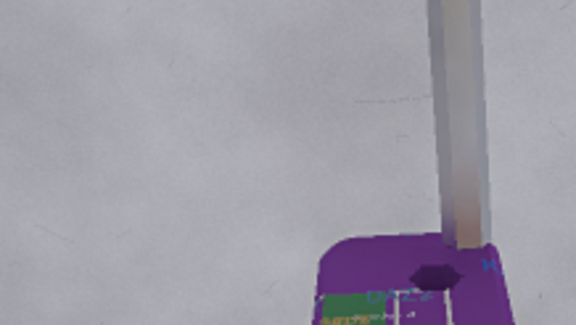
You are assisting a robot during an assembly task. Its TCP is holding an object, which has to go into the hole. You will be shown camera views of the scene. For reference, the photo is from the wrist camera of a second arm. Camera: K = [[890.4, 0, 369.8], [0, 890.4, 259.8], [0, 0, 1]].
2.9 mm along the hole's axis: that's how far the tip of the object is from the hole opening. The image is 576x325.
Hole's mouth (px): (435, 276)
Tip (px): (467, 244)
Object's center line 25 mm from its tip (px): (455, 28)
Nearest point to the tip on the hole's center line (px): (434, 255)
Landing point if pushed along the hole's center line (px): (467, 265)

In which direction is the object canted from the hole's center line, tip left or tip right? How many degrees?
Right, 2°

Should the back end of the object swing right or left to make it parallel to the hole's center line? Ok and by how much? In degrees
Right, 2°

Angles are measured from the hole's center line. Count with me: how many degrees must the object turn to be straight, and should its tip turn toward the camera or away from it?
12 degrees, away from the camera.

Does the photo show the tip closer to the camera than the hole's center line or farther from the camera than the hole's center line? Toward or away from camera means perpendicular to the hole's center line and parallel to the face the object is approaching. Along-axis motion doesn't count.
Farther
